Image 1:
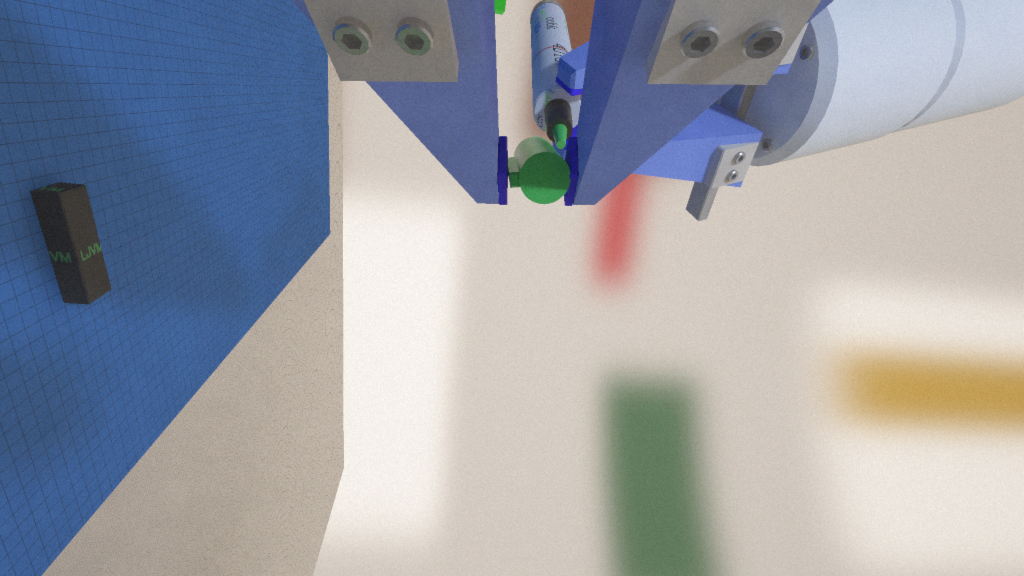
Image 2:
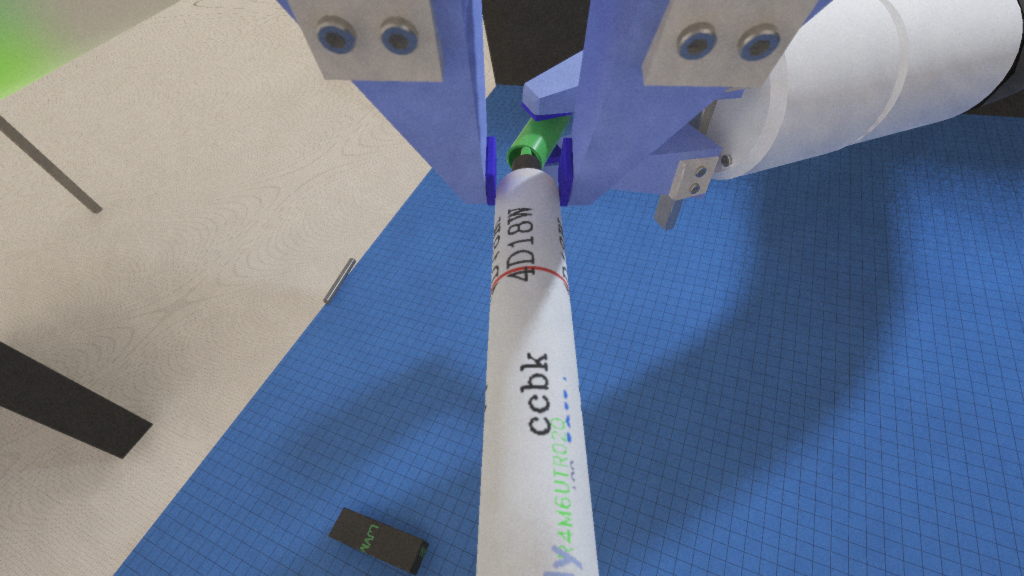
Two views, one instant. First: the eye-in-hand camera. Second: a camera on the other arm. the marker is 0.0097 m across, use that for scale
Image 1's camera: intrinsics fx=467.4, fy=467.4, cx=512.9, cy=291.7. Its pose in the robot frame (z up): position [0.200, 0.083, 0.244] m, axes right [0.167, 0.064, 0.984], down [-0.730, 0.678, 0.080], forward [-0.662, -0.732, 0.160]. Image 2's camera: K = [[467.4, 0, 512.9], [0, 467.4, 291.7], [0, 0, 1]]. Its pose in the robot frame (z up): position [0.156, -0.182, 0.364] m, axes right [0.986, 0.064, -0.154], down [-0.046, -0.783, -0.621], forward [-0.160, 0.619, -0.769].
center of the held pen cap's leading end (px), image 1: x=534, y=158
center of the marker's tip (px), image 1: x=561, y=144
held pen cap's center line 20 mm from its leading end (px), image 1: x=540, y=170
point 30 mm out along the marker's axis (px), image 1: x=567, y=199
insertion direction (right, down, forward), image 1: [0.02, -0.72, 0.69]
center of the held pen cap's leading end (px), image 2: x=523, y=161
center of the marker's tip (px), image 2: x=526, y=150
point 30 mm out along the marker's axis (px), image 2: x=524, y=106
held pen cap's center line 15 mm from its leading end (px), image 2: x=538, y=138
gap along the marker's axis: 8 mm
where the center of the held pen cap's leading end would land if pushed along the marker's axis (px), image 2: x=524, y=174
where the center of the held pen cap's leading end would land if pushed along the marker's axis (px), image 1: x=533, y=145
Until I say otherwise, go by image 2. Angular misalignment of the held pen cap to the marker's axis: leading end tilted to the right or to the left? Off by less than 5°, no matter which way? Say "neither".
left
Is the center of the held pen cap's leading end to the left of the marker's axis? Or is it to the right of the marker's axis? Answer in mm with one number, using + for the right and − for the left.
-1
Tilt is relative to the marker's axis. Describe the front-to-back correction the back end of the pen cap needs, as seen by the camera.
Leaning away from the camera
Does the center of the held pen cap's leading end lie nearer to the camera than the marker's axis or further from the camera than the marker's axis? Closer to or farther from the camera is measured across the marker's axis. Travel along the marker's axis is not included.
further
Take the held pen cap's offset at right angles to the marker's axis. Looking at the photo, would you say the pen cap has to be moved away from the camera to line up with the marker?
No
